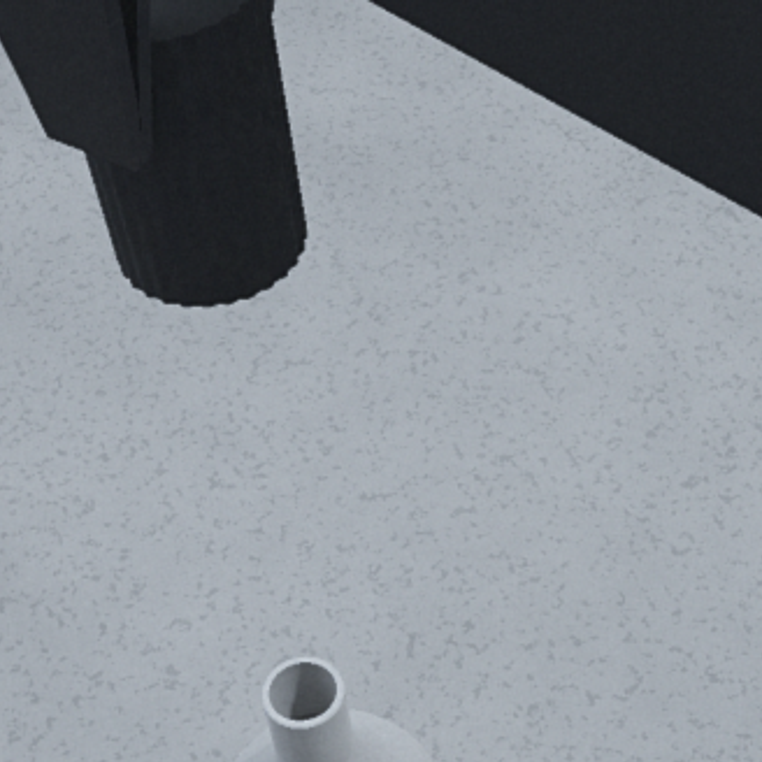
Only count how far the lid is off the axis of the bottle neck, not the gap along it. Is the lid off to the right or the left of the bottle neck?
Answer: It's off to the right.

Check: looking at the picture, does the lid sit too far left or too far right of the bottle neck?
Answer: Too far right

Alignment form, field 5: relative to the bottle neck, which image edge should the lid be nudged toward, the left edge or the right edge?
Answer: Left edge
